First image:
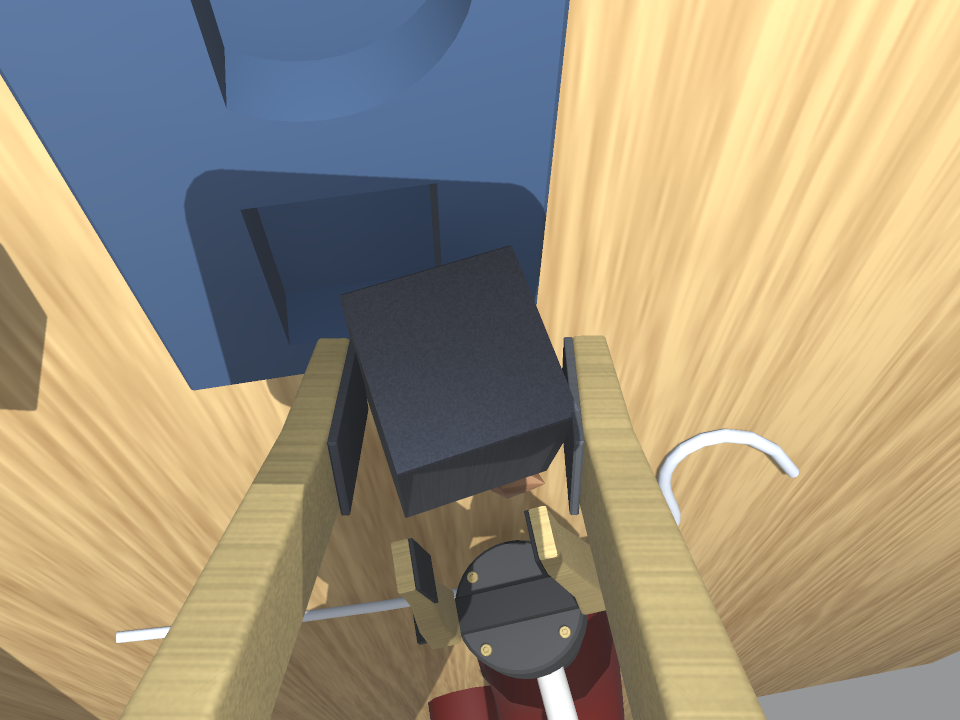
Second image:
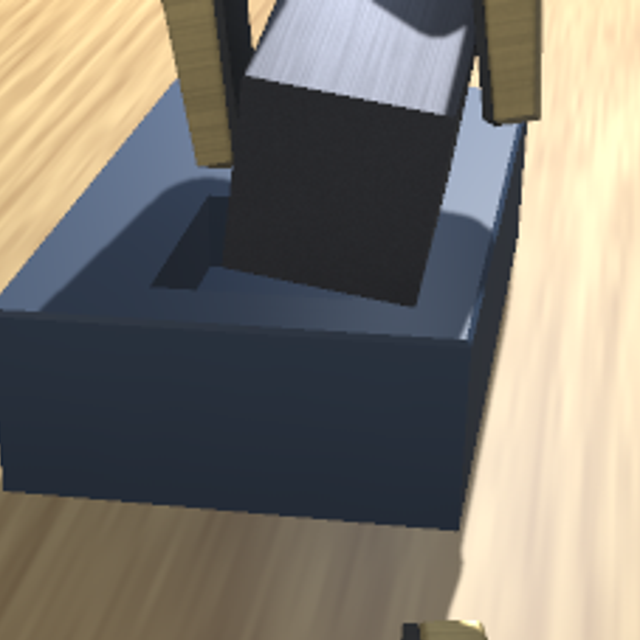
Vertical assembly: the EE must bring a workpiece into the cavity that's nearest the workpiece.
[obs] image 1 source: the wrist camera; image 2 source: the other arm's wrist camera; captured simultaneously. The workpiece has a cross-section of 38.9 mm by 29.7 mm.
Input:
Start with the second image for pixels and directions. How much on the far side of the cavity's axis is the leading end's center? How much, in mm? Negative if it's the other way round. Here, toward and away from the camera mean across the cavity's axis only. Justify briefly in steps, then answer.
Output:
The second image: leading end at [340, 218], cavity at [274, 243]
The first image: leading end at [427, 315], cavity at [355, 273]
Let g be the gap along the axis, d the offset away from the second image's camera, and s the offset to the right in the second image
s ≈ 10.6 mm
In the second image it looks 3.7 mm out along the axis: 0.93 g + 0.36 d - 0.01 s = 3.7
In the first image it looks 9.2 mm out along the axis: 0.79 g - 0.6 d - 0.13 s = 9.2
Solving: g = 7.2 mm, d = -8.1 mm
Answer: -8.1
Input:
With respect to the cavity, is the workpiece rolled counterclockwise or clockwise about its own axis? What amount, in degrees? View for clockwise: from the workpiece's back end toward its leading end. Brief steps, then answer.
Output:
Across its leading end, its midline runs from [248, 199] to [433, 237]
Matched to the cavity, that would run from [248, 199] to [433, 237]
So it's rolled about 0°
Answer: 0°
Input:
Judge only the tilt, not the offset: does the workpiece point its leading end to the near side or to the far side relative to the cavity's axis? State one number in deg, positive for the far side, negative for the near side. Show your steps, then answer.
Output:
If it were straight, the workpiece would be seen about 69° from end-on
It's seen about 57° from end-on
Its back end leans 69 - 57 = 12° to the near side, so its leading end points to the far side
Answer: 12
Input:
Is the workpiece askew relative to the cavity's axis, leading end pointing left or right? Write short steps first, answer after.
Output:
Leading end at [340, 218]
30 mm back along its center line: [371, 38]
If it were straight, that would be at [343, 19]
The difference has a component of 26.2 px right
At about 6.94 px/mm, that's 26.2 / 6.94 = 3.8 mm
Its back end leans asin(3.8 / 30) = 7° that way, so its leading end points left
Answer: Left
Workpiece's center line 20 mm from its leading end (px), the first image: [462, 413]
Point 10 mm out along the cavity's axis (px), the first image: [361, 317]
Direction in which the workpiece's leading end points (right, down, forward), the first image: [-0.33, -0.89, 0.31]
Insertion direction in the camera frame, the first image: [-0.17, -0.85, 0.50]
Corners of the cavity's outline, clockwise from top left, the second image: [208, 195], [388, 204], [351, 299], [149, 287]
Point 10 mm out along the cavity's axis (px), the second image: [274, 184]
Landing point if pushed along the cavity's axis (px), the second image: [340, 262]
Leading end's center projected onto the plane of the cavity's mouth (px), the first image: [421, 284]
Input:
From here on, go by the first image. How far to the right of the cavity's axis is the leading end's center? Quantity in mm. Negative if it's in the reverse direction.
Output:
11.8
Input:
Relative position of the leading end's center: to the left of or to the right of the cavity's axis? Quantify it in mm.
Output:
11.8 mm right
